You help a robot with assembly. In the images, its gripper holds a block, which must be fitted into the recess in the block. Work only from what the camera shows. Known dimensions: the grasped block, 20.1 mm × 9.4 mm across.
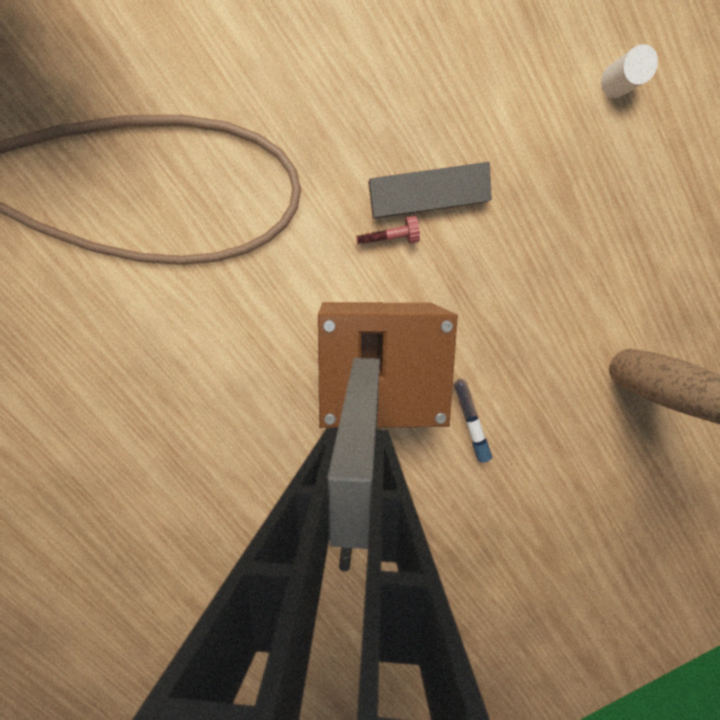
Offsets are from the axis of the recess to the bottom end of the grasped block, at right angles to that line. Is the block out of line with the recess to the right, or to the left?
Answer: left
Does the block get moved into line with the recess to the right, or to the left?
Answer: right
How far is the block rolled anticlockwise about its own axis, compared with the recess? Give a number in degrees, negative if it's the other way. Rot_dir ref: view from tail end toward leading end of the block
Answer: 0
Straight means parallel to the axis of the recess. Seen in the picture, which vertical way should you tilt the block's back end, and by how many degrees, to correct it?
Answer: Up, 9°
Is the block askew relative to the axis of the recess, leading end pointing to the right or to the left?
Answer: Right
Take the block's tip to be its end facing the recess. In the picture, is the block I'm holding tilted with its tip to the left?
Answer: No
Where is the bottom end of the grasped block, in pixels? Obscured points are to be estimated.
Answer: (366, 382)
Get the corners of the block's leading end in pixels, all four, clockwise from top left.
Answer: (355, 358), (378, 359), (377, 405), (354, 404)
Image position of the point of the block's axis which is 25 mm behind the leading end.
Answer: (361, 417)
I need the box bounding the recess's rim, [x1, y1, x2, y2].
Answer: [360, 334, 383, 377]
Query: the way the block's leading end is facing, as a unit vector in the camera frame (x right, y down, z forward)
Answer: [0.07, -0.39, 0.92]
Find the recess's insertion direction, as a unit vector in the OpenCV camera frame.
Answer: [-0.05, -0.25, 0.97]
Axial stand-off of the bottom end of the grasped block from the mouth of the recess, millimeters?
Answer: Hard to tell from nearly end-on: probably 35 to 55 mm. A side view would help.
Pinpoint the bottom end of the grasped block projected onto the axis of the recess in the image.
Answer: (381, 382)
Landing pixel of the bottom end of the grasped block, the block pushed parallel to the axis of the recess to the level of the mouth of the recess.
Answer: (360, 355)
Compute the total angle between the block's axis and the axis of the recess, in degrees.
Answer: 11
